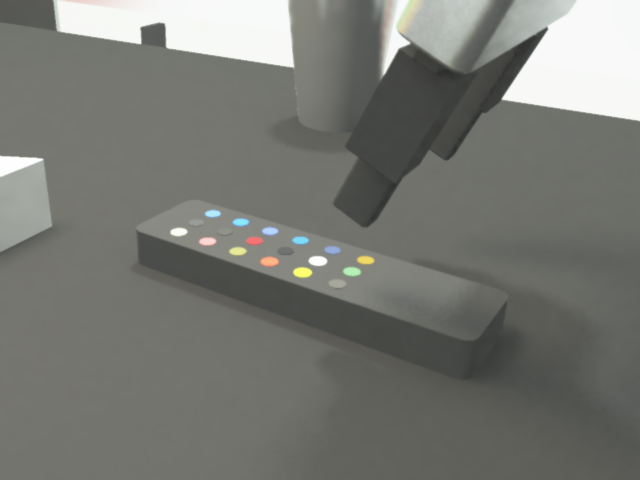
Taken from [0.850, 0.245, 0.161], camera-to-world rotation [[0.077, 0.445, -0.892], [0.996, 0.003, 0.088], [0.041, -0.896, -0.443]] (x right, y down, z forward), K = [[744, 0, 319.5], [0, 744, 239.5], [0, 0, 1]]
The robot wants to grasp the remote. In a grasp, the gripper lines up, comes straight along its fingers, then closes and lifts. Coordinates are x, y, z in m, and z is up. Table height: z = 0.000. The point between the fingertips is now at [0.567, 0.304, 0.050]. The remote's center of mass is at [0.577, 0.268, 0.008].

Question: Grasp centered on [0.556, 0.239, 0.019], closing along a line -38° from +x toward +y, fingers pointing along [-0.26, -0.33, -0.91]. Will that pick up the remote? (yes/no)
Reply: no
